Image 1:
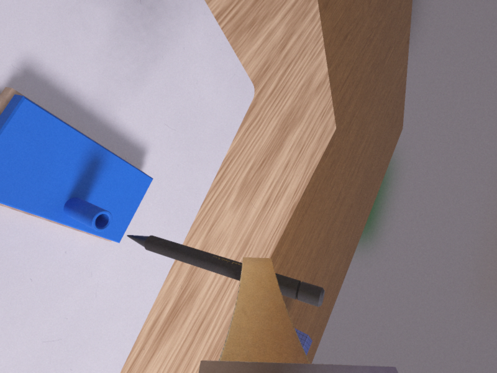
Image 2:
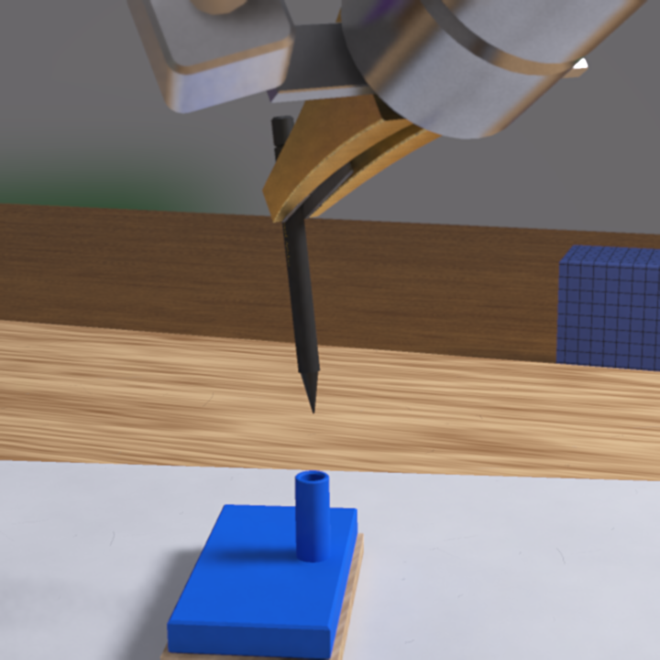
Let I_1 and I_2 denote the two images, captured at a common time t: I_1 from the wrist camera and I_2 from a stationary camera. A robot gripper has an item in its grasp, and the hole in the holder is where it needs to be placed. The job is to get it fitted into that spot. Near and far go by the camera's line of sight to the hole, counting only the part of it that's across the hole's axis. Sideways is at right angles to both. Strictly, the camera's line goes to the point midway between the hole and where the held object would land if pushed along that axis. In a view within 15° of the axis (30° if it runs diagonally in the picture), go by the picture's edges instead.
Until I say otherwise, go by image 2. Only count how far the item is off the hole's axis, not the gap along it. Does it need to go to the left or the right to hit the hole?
left
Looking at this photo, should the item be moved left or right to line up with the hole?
It should be moved left.
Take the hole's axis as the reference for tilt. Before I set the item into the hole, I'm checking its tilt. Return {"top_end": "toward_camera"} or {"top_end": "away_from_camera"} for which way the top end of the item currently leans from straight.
{"top_end": "away_from_camera"}
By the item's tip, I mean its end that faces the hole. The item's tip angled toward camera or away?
toward
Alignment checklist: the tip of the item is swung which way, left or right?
right
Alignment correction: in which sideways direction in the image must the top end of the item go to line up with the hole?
Right
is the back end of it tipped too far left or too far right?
left
